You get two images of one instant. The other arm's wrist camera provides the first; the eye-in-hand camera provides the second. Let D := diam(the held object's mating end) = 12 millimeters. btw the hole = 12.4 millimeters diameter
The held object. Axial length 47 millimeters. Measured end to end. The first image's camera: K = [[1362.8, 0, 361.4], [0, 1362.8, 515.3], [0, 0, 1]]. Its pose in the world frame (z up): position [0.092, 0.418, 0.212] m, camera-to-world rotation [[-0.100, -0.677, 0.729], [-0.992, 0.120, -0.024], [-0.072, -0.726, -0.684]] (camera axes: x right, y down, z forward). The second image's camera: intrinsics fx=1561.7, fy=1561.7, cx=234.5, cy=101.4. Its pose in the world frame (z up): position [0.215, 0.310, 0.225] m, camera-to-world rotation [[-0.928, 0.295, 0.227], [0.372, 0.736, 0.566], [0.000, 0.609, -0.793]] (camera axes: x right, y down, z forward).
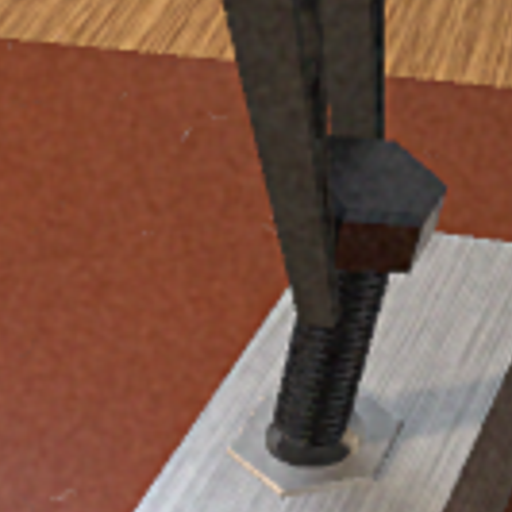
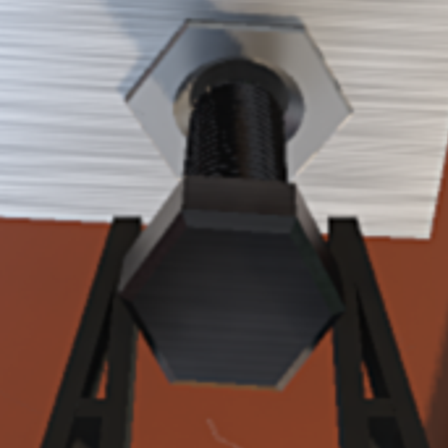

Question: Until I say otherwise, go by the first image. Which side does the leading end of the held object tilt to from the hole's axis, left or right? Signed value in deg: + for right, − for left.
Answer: -15
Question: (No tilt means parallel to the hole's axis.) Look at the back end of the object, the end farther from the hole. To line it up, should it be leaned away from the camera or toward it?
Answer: Away
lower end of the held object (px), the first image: (309, 424)
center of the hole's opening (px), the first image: (315, 434)
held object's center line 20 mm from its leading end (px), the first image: (334, 327)
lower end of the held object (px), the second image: (236, 123)
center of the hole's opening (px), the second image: (238, 109)
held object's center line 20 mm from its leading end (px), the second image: (234, 191)
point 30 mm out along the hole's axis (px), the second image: (239, 281)
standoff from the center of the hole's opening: 1.7 mm
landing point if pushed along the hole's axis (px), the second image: (236, 114)
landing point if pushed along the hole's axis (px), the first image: (310, 432)
